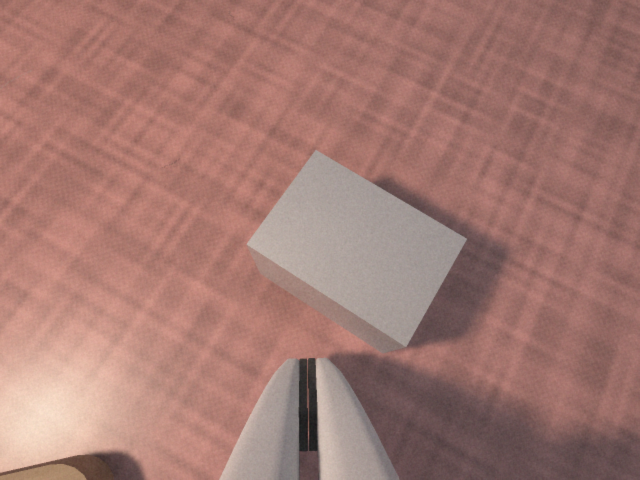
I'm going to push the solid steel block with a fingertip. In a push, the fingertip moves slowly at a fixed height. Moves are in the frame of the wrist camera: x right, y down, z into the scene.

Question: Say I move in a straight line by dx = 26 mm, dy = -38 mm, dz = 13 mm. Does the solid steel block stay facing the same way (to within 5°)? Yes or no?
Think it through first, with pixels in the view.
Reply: The push goes from [307, 375] to [391, 241].
In the view, it goes mostly up.
The center of mass is at [351, 258].
The push's line passes right of the center of mass.
Pushing up, right of the center of mass, turns it counterclockwise.
Answer: No
